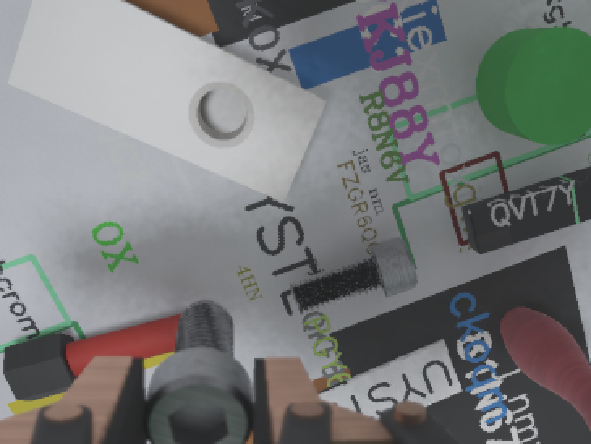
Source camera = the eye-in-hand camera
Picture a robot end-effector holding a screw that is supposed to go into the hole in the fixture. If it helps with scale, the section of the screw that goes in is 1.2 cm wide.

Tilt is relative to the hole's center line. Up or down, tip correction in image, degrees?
Down 4°
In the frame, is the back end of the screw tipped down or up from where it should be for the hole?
down
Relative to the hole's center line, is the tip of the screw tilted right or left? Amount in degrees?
0°
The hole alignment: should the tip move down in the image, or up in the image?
up
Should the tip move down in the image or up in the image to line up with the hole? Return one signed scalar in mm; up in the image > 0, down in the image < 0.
39
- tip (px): [206, 324]
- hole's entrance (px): [221, 115]
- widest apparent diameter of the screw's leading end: 53 px
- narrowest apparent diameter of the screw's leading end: 47 px
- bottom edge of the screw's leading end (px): [209, 347]
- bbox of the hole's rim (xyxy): [196, 89, 247, 141]
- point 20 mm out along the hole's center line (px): [220, 122]
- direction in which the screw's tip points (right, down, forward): [-0.20, -0.44, 0.88]
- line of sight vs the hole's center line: 5°
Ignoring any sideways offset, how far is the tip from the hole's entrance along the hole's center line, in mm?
Unclear from nearly end-on: roughly 46 to 68 mm. A look from the side would help.
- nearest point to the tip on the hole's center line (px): [216, 139]
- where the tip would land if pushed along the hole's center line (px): [213, 257]
